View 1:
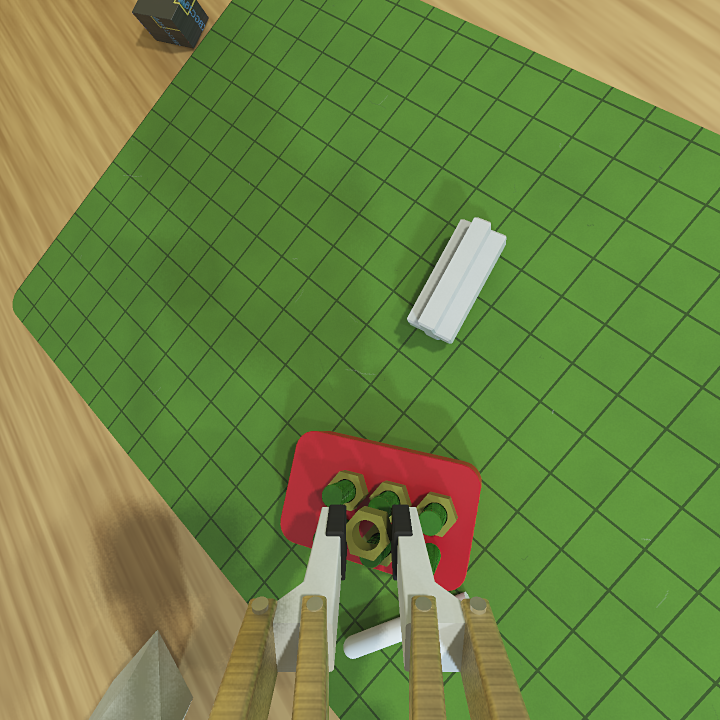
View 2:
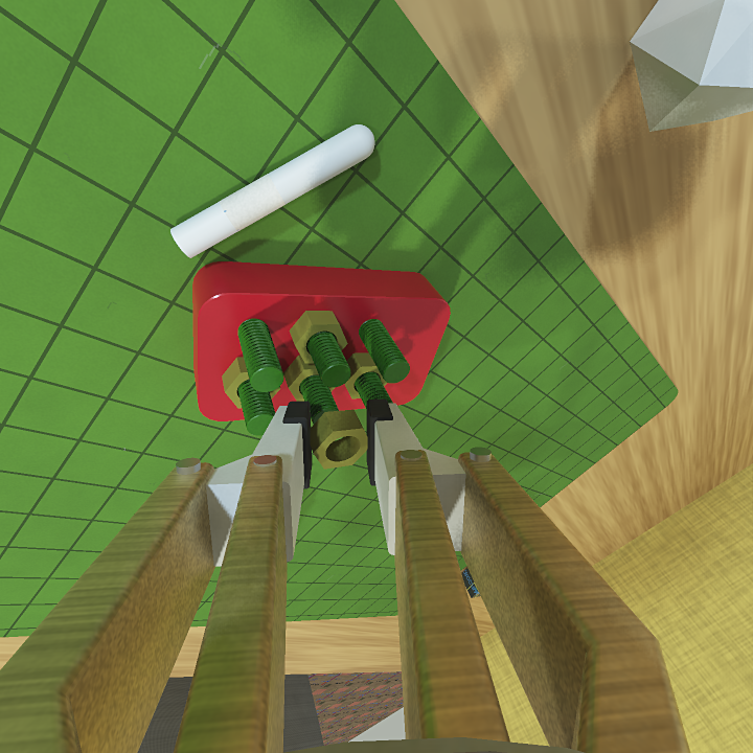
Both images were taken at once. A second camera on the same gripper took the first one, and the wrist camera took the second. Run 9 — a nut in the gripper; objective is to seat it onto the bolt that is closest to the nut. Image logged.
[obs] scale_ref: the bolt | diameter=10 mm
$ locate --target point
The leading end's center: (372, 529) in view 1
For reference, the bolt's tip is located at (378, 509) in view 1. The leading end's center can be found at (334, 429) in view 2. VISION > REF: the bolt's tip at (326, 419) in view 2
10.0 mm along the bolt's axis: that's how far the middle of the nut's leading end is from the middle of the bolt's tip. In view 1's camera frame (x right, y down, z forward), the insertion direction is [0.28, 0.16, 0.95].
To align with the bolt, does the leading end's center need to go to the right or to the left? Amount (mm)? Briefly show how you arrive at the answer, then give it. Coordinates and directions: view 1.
Leading end at (372, 529), bolt at (378, 509)
Gap along the axis ≈ 10.0 mm
Pushed straight on, it lands at (379, 524)
Its miss has a component of 0.1 px to the right
Scale that way ≈ 2.36 px/mm
Offset = 0.1 / 2.36 = 0.0 mm
So: 0.0 mm
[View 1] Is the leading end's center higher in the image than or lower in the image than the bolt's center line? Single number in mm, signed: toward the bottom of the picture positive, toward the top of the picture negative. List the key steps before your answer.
Leading end at (372, 529), bolt at (378, 509)
Gap along the axis ≈ 10.0 mm
Pushed straight on, it lands at (379, 524)
Its miss has a component of 14.9 px toward the bottom of the picture
Scale that way ≈ 2.55 px/mm
Offset = 14.9 / 2.55 = 5.8 mm
So: 5.8
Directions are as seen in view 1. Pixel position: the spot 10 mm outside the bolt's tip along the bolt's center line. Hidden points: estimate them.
(372, 513)
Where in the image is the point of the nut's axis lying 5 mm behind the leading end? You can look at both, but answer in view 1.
(368, 532)
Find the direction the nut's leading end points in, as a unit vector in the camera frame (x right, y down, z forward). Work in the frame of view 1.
[0.28, 0.13, 0.95]
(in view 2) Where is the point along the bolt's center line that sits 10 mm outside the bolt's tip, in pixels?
(335, 441)
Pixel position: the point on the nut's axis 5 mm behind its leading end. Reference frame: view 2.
(339, 440)
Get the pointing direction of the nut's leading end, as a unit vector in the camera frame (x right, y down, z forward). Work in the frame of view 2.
[-0.37, -0.62, 0.69]
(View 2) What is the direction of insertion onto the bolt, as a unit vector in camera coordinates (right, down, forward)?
[-0.37, -0.64, 0.67]
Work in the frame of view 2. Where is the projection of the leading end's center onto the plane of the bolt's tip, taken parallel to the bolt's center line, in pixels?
(326, 407)
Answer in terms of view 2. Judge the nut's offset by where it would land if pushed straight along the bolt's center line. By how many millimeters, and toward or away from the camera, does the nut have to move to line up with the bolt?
5.7 mm away from the camera.
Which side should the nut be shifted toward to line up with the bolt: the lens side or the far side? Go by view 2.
the far side
